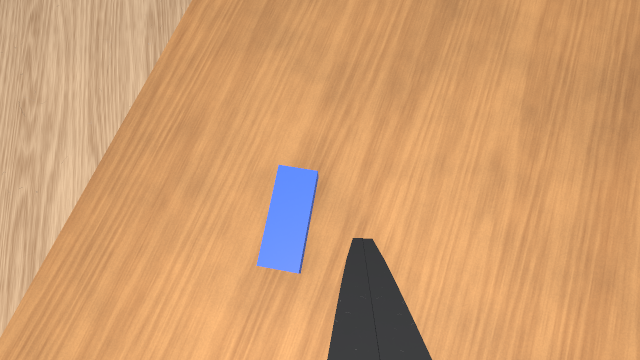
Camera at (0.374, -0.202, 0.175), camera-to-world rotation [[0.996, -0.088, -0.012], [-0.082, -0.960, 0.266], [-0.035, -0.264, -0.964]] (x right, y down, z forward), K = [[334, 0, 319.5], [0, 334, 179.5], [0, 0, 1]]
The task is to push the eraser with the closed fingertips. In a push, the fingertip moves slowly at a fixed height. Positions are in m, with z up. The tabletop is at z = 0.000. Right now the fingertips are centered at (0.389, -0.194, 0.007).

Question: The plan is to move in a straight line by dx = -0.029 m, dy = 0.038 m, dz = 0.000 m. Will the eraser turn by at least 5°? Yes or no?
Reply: Yes
